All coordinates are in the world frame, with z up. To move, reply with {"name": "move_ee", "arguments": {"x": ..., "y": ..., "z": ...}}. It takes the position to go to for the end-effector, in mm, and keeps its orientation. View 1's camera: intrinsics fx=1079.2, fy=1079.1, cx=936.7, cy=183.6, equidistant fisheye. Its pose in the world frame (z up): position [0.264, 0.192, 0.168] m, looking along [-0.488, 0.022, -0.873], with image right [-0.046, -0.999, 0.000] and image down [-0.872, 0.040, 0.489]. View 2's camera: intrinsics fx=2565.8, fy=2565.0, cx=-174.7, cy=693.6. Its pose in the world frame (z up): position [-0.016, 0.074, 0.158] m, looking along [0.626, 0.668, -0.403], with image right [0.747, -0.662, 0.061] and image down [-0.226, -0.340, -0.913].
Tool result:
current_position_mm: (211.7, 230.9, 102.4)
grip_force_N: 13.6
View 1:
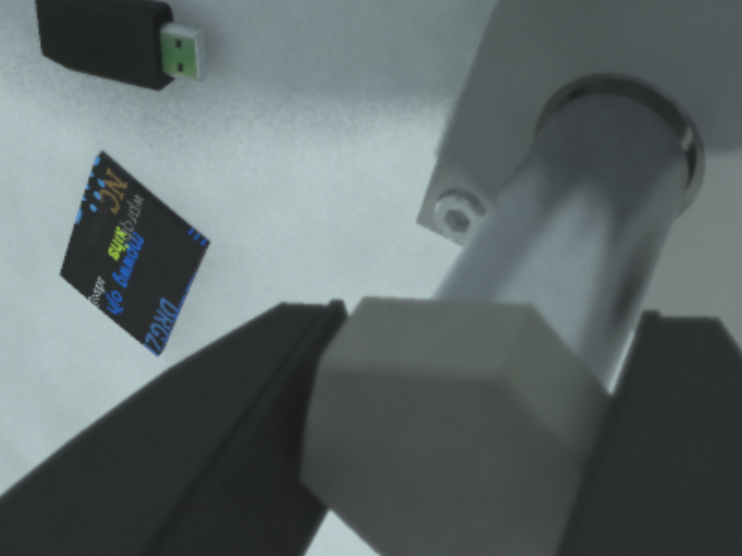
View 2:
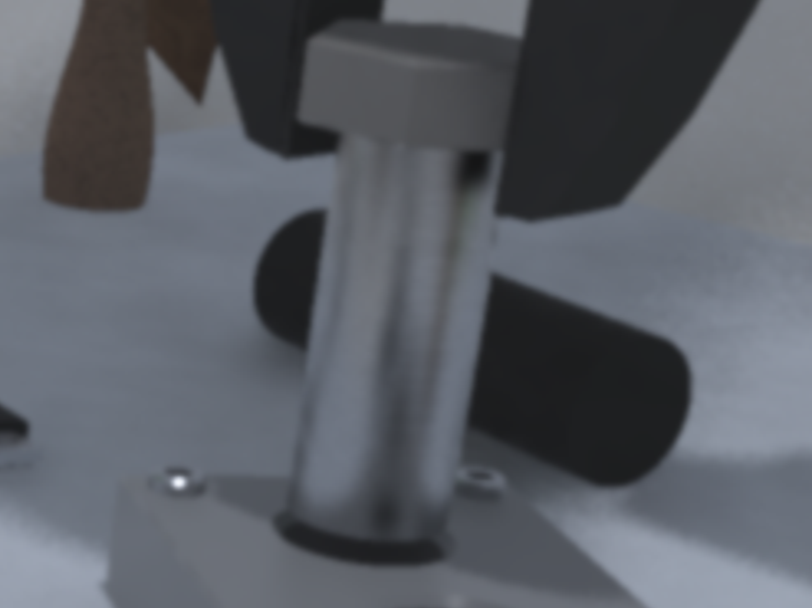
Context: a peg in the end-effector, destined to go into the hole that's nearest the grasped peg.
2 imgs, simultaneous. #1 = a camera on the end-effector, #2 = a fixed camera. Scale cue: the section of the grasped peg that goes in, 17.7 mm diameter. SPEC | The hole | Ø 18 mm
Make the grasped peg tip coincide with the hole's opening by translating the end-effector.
{"name": "move_ee", "arguments": {"x": 211.7, "y": 230.8, "z": 99.9}}
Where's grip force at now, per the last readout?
13.6 N
